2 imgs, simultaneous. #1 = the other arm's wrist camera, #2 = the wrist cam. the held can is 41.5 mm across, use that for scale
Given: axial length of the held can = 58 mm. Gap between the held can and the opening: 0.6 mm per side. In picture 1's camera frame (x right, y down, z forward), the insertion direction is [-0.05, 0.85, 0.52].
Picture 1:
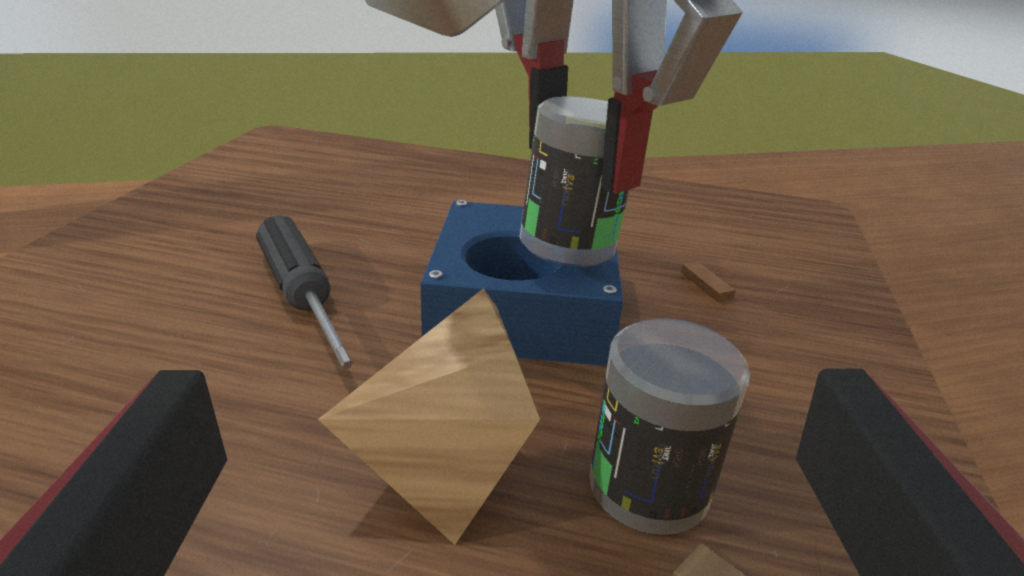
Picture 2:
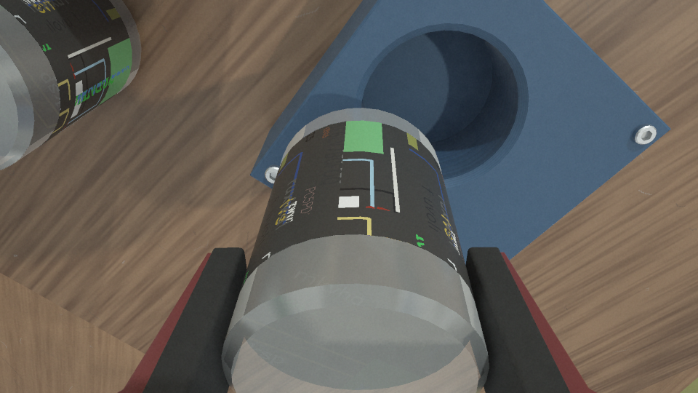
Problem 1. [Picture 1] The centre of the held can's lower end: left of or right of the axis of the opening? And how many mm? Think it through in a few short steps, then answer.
Leading end at (566, 245), opening at (512, 253)
Gap along the axis ≈ 11.3 mm
Pushed straight in, it lands at (564, 268)
Its miss has a component of 52.9 px right
Scale that way ≈ 2.25 px/mm
Offset = 52.9 / 2.25 = 23.5 mm
=> Right, 23.5 mm
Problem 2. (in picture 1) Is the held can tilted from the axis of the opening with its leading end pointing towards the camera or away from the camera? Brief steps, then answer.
Leading end at (566, 245)
50 mm back along its center line: (587, 131)
If it were straight, that would be at (579, 131)
The difference has a component of 1.2 px away from the camera
At about 0.8 px/mm, that's 1.2 / 0.8 = 1.5 mm
Its tail end leans asin(1.5 / 50) = 2° that way, so its leading end points towards the camera
=> Towards
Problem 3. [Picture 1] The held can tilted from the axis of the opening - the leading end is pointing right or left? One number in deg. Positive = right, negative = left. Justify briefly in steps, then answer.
Leading end at (566, 245)
50 mm back along its center line: (587, 131)
If it were straight, that would be at (579, 131)
The difference has a component of 8.8 px right
At about 2.57 px/mm, that's 8.8 / 2.57 = 3.4 mm
Its tail end leans asin(3.4 / 50) = 4° that way, so its leading end points left
=> -4
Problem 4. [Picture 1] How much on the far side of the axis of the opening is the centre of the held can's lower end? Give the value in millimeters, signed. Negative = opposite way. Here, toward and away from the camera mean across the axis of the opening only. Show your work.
Picture 1: leading end at (566, 245), opening at (512, 253)
Picture 2: leading end at (360, 177), opening at (440, 115)
Let g be the gap along the axis, d the offset away from picture 1's camera, and s the offset to the right in picture 1
s ≈ 23.5 mm
In picture 1 it looks 5.0 mm out along the axis: 0.88 g + 0.48 d - 0.02 s = 5.0
In picture 2 it looks 6.0 mm out along the axis: 0.4 g + 0.83 d + 0.39 s = 6.0
Solving: g = 11.3 mm, d = -9.2 mm
=> -9.2
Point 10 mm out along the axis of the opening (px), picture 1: (513, 234)
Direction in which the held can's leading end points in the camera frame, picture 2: [0.02, -0.58, 0.82]
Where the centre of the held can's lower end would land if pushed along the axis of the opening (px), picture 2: (359, 158)
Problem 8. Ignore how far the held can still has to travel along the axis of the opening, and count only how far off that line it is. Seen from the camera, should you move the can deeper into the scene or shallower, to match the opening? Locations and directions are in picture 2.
Shallower
